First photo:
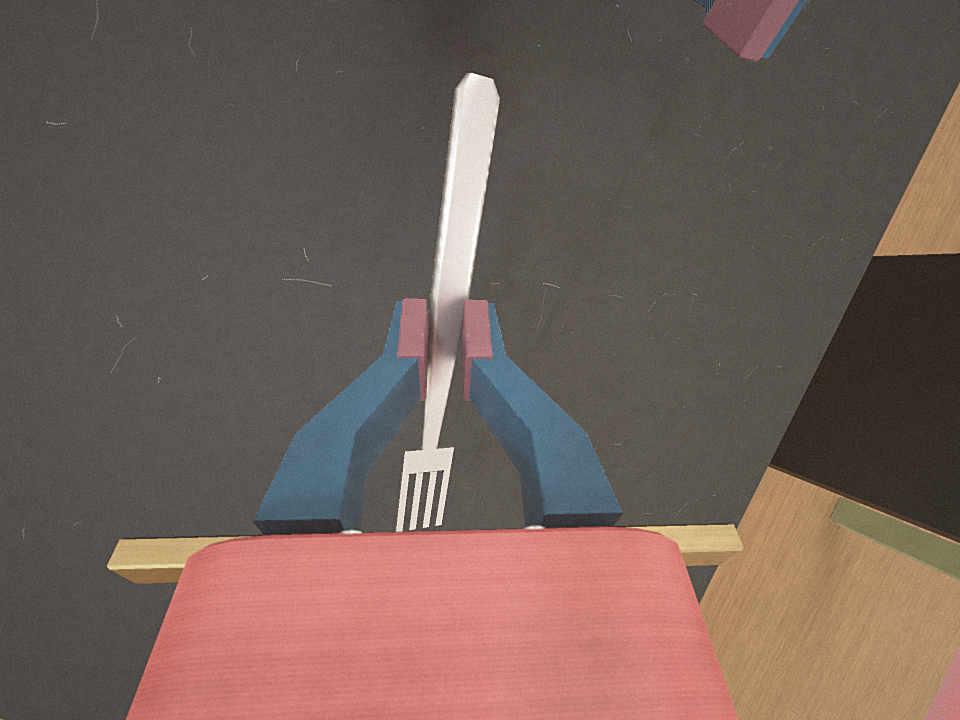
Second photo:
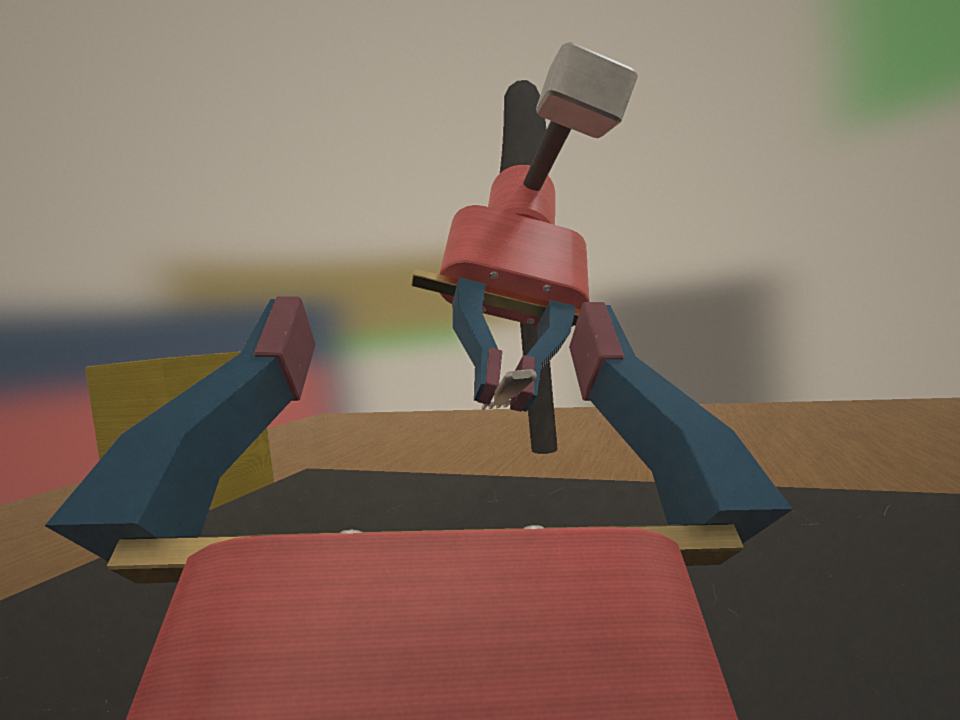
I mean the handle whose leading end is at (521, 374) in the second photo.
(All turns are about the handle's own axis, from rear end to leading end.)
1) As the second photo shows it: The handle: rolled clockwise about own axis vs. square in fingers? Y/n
No
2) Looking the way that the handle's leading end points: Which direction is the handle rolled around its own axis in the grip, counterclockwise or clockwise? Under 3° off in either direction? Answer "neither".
Clockwise
